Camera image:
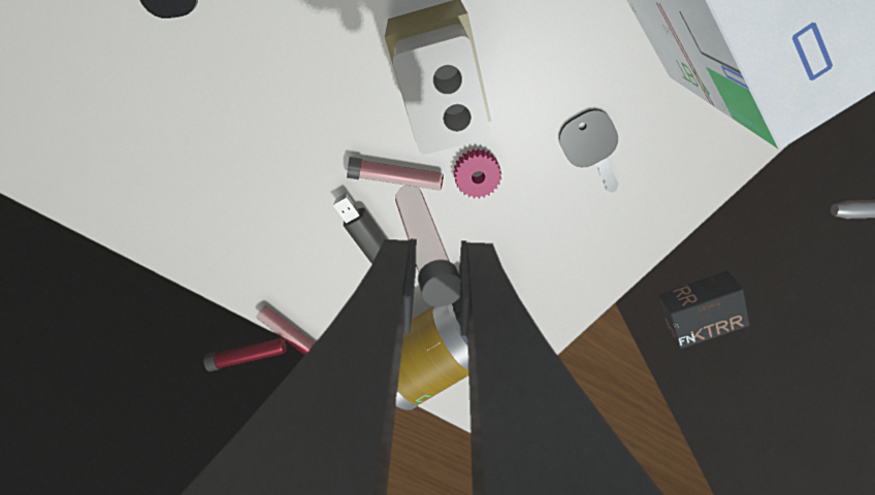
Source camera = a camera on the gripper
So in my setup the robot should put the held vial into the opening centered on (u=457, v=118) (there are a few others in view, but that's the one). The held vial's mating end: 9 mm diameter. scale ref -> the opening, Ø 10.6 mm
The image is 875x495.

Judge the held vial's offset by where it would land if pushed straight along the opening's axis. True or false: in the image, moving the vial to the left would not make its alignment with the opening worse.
False
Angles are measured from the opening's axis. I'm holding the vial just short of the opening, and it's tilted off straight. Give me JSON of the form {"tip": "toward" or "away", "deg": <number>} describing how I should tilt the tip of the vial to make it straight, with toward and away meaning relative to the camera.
{"tip": "away", "deg": 6.6}
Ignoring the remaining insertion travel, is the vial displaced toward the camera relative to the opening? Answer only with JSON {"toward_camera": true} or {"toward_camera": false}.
{"toward_camera": false}
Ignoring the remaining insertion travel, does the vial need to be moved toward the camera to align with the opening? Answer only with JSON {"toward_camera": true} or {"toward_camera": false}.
{"toward_camera": true}
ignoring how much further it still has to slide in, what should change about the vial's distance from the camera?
make it closer
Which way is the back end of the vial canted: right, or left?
It's canted right.
